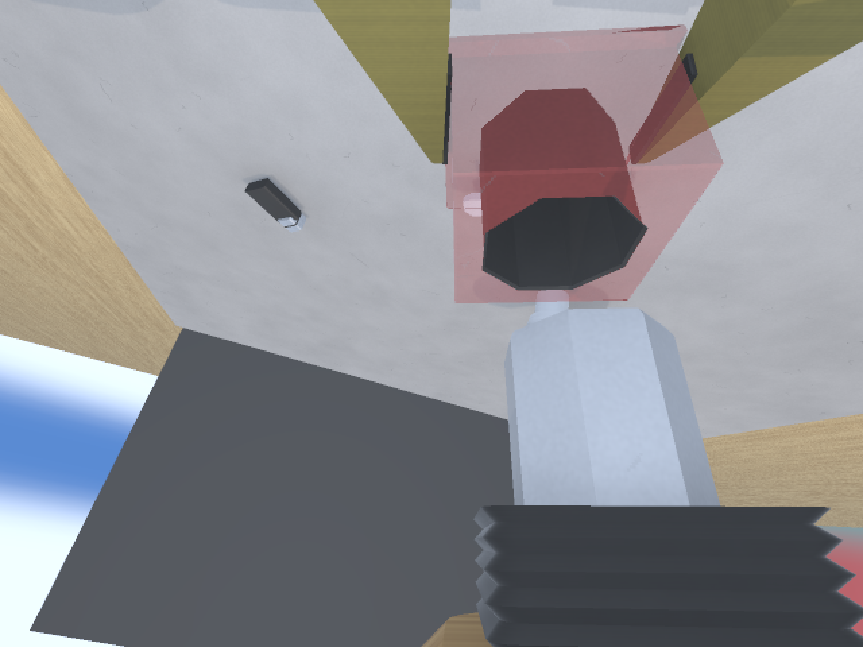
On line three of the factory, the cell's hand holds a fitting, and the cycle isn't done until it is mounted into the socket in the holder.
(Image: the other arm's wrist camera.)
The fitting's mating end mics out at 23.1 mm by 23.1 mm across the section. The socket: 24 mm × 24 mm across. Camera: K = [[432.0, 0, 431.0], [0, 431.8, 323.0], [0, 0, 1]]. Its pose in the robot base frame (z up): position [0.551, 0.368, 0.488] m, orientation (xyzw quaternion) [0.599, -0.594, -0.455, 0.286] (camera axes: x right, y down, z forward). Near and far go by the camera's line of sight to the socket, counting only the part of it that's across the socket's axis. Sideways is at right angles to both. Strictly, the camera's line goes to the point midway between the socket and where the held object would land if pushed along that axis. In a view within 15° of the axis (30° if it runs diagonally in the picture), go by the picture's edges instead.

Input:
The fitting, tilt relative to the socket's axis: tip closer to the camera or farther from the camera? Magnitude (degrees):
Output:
0 degrees
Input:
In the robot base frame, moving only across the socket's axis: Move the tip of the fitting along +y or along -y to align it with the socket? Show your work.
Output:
Move right ≈ -1.2 mm, along [0.23, -0.95, -0.19]
Move farther from the camera ≈ -2.8 mm, along [-0.97, -0.22, -0.05]
y: -1.2 × -0.95 + -2.8 × -0.22 = 1.8 mm
Answer: +y
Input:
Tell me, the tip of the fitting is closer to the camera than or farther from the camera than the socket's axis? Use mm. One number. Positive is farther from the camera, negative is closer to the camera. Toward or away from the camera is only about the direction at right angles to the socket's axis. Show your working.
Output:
Tip at (581, 342), socket at (558, 250)
Gap along the axis ≈ 15.8 mm
Pushed straight in, it lands at (567, 258)
Its miss has a component of 9.3 px farther from the camera
Scale that way ≈ 3.36 px/mm
Offset = 9.3 / 3.36 = 2.8 mm
Answer: 2.8
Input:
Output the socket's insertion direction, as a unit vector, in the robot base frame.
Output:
[0.00, 0.20, -0.98]
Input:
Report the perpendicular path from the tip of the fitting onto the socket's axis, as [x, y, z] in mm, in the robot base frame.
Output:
[2.4, 1.8, 0.4]
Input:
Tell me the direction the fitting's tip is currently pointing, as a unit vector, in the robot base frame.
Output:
[0.00, 0.20, -0.98]
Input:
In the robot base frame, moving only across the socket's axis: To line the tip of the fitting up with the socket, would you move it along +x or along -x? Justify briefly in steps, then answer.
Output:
Move right ≈ -1.2 mm, along [0.23, -0.95, -0.19]
Move farther from the camera ≈ -2.8 mm, along [-0.97, -0.22, -0.05]
x: -1.2 × 0.23 + -2.8 × -0.97 = 2.4 mm
Answer: +x
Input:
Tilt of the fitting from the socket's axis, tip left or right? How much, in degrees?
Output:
0 degrees
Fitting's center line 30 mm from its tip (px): (618, 564)
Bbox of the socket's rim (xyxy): [485, 199, 640, 289]
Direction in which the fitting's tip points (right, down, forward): [0.01, -0.89, 0.45]
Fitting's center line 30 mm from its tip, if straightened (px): (618, 564)
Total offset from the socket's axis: 3.0 mm
